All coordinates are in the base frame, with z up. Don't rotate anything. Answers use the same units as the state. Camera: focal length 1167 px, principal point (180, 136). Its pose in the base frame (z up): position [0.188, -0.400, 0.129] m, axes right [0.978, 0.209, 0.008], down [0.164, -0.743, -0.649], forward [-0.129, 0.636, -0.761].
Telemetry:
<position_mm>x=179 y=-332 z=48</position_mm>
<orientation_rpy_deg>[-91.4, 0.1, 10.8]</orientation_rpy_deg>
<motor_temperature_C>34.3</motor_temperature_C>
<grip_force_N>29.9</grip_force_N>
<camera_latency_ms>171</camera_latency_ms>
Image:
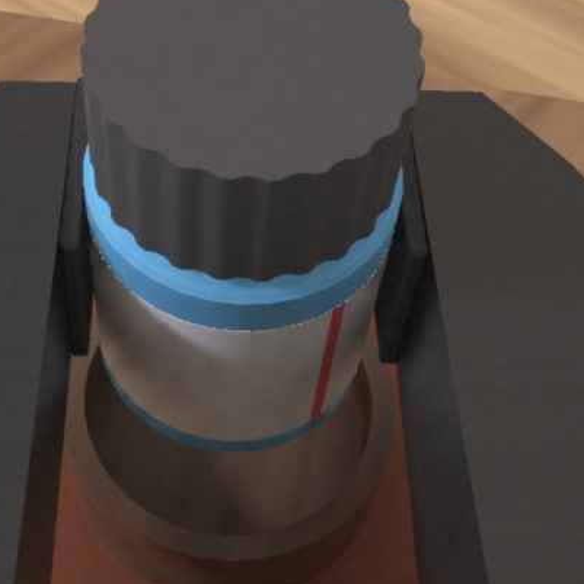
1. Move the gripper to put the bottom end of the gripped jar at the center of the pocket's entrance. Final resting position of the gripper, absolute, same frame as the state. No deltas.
x=179 y=-333 z=38
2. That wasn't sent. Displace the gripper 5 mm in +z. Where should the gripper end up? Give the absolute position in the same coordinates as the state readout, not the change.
x=179 y=-332 z=53
